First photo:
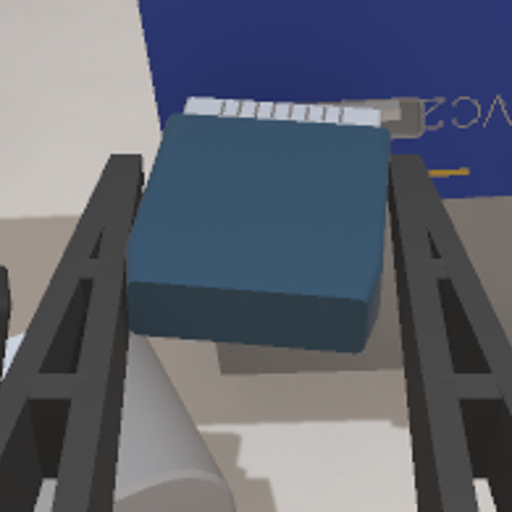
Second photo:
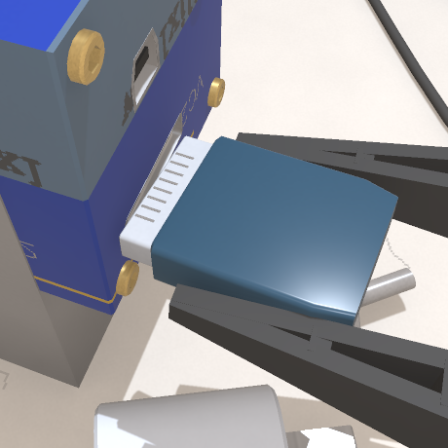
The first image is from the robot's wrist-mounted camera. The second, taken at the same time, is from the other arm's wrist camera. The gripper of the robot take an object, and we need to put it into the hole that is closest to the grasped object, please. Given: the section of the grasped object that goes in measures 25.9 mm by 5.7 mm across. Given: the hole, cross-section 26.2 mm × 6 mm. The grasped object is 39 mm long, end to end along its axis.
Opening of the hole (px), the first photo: [323, 122]
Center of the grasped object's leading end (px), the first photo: [283, 120]
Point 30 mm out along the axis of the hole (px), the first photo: [323, 273]
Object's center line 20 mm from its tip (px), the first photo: [266, 210]
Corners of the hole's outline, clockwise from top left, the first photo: [225, 109], [420, 99], [421, 135], [230, 144]
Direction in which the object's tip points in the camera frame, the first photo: [0.11, -0.58, 0.81]
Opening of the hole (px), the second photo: [155, 174]
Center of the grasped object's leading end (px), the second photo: [154, 192]
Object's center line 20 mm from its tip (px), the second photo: [261, 228]
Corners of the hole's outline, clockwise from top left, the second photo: [180, 112], [181, 133], [128, 241], [125, 222]
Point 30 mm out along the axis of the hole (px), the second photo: [315, 221]
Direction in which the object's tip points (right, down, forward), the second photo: [-0.90, -0.30, 0.30]
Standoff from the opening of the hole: 2.1 mm
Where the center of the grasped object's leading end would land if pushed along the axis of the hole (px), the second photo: [143, 189]
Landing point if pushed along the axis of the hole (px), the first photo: [283, 110]
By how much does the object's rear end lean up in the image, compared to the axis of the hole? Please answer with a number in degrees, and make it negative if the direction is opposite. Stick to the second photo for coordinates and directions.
-2
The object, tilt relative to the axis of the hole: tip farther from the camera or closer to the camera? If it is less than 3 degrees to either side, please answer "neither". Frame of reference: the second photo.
Farther
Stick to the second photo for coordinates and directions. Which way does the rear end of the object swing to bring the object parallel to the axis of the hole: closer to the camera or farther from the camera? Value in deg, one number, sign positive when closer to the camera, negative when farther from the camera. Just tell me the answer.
-5
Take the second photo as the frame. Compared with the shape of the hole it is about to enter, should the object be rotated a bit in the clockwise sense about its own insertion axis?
No
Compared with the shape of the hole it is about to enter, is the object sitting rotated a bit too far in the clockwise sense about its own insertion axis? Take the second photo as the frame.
Yes
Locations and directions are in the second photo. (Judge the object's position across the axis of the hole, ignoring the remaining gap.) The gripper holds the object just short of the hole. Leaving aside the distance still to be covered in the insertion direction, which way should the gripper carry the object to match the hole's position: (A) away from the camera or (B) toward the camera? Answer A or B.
A
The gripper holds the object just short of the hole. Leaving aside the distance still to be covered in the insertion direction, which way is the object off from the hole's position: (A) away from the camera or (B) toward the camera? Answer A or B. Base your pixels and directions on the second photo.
B
